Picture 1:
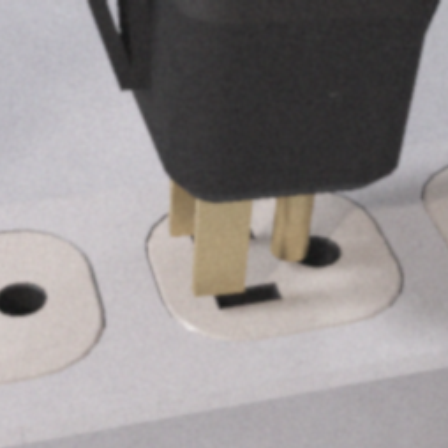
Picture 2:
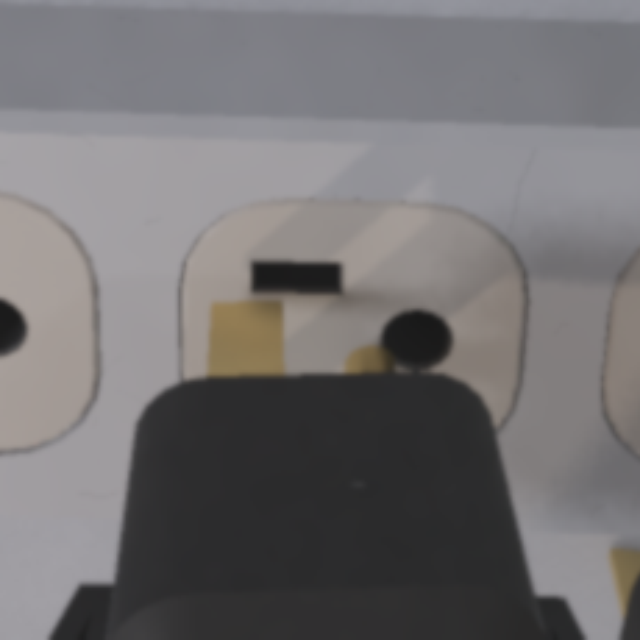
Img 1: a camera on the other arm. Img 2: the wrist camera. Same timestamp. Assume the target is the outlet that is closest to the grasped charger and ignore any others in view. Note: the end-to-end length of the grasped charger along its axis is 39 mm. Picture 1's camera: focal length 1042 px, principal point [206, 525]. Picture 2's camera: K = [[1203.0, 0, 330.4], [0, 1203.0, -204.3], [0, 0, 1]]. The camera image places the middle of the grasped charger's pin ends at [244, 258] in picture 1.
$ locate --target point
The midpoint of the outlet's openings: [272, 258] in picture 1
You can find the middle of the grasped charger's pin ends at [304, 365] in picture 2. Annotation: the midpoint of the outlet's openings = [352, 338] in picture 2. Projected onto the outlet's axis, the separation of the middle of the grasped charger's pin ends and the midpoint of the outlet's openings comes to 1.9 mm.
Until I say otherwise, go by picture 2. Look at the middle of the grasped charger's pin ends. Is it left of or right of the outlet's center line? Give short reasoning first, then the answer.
Tip at [304, 365], outlet at [352, 338]
Gap along the axis ≈ 1.9 mm
Pushed straight in, it lands at [304, 349]
Its miss has a component of 47.0 px left
Scale that way ≈ 10.96 px/mm
Offset = 47.0 / 10.96 = 4.3 mm
So: left
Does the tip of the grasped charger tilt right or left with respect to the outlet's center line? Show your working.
Tip at [304, 365]
20 mm back along its center line: [313, 557]
If it were straight, that would be at [294, 564]
The difference has a component of 18.2 px right
At about 13.53 px/mm, that's 18.2 / 13.53 = 1.3 mm
Its back end leans asin(1.3 / 20) = 4° that way, so its tip points left
So: left
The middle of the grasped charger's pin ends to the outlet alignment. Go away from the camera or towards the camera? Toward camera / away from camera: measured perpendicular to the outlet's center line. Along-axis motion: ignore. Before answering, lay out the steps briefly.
Picture 2: tip at [304, 365], outlet at [352, 338]
Picture 1: tip at [244, 258], outlet at [272, 258]
Let g be the gap along the axis, d the offset away from picture 2's camera, and s the offset to the right in picture 2
s ≈ -4.3 mm
In picture 2 it looks 2.2 mm out along the axis: 0.65 g + 0.76 d + 0.02 s = 2.2
In picture 1 it looks -0.1 mm out along the axis: 0.79 g - 0.58 d + 0.19 s = -0.1
Solving: g = 1.9 mm, d = 1.4 mm
So: towards
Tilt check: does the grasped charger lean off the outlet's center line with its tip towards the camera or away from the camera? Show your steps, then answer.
If it were straight, the grasped charger would be seen about 42° from end-on
It's seen about 40° from end-on
Its back end leans 42 - 40 = 2° towards the camera, so its tip points away from the camera
So: away
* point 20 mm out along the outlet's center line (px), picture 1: [280, 115]
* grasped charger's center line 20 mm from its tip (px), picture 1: [258, 108]
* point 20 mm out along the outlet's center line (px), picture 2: [353, 528]
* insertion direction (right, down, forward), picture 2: [0.01, -0.28, 0.96]
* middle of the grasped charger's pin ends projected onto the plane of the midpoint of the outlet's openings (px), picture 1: [243, 270]
